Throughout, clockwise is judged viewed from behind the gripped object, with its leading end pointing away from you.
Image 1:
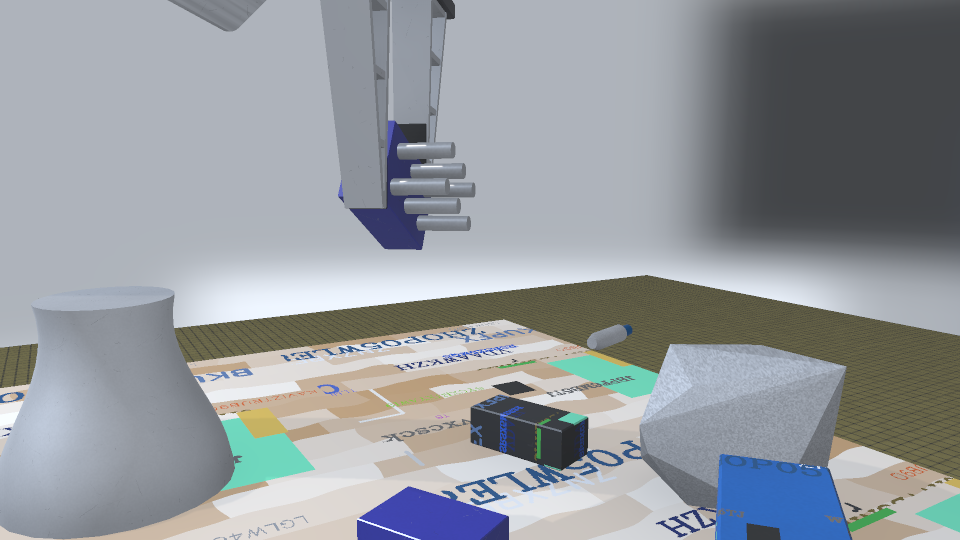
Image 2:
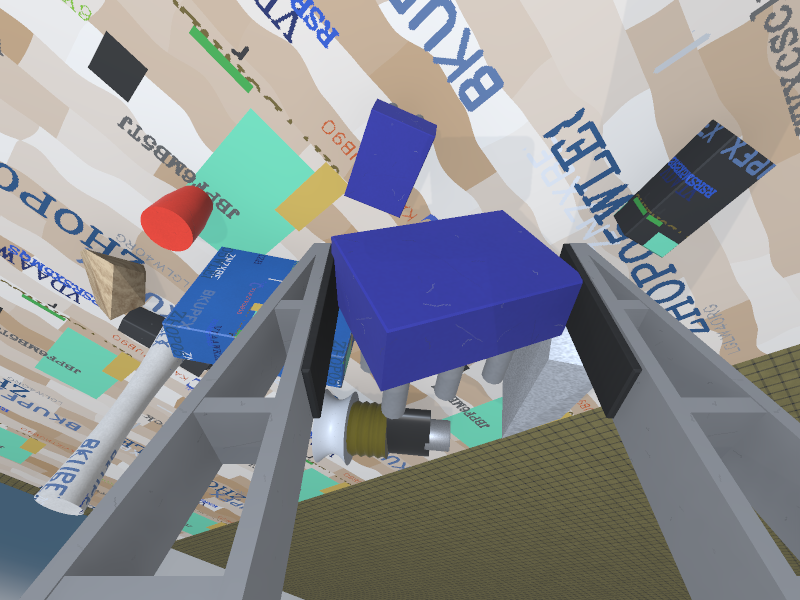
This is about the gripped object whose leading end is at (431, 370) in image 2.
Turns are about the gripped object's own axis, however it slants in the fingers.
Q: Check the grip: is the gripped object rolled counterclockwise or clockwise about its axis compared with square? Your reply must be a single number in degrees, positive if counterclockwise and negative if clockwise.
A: 24.5
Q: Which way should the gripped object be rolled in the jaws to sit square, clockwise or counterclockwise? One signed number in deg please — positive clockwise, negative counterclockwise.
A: 24.5
